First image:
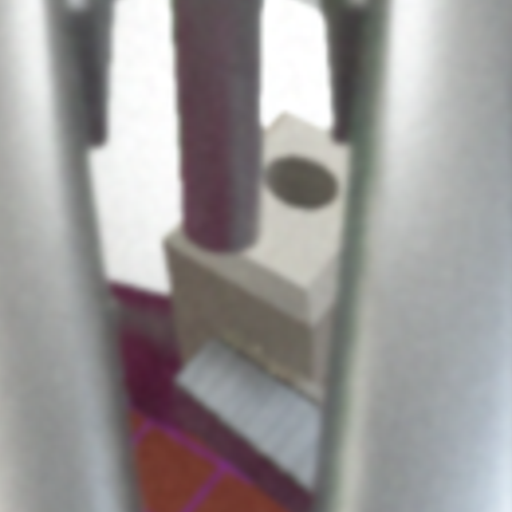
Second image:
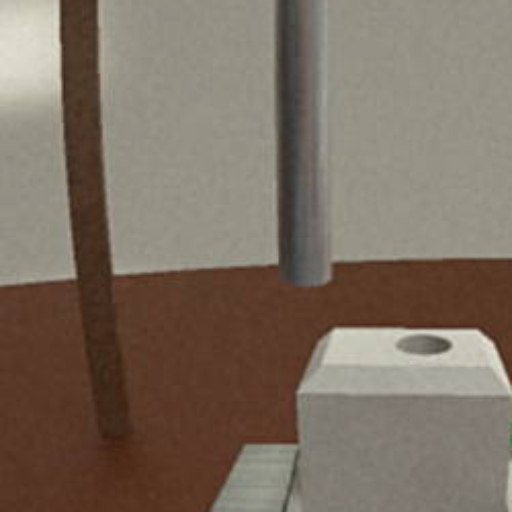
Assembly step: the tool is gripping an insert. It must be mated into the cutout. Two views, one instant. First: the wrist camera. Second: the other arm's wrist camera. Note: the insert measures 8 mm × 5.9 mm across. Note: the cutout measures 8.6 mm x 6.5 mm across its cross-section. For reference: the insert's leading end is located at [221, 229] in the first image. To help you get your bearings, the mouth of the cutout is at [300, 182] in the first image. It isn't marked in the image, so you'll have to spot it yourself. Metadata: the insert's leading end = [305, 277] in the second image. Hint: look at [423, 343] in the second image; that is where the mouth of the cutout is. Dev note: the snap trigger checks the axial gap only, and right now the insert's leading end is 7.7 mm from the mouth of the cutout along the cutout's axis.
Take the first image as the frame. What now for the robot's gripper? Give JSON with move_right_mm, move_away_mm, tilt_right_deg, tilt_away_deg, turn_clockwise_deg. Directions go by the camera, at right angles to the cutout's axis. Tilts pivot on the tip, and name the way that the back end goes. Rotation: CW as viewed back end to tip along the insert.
{"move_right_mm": 8.4, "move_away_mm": 10.4, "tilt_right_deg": -3, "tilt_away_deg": 2, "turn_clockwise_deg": 20}
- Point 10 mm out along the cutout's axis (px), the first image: [299, 127]
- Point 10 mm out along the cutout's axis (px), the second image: [424, 257]
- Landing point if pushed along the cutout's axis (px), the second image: [307, 343]
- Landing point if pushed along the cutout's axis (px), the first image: [225, 268]
